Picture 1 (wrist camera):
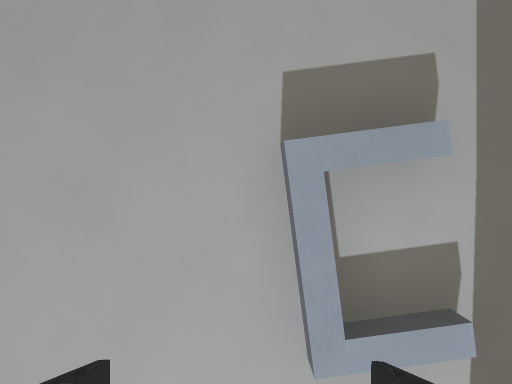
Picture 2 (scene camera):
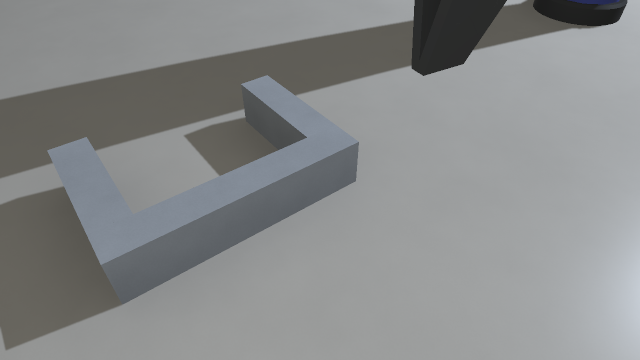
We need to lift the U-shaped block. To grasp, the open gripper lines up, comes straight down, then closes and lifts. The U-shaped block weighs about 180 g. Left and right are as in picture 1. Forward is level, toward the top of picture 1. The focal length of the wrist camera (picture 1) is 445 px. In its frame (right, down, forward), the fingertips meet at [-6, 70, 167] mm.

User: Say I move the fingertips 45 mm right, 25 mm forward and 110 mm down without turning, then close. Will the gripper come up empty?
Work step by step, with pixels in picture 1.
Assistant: Open fingertips: [237, 257] and [394, 259]
Their height above the table: 21 mm
Way in: clear.
The fingers overlap it by 9 mm from their tips.
Width at the pads: 23 mm
Once gripped, the pads press on it about 5° from head-on.
Weight: about 180 g
Center of mass: [353, 249], 26 mm horizontally from the middle of where it's gripped
The pads can hold that.
Answer: No
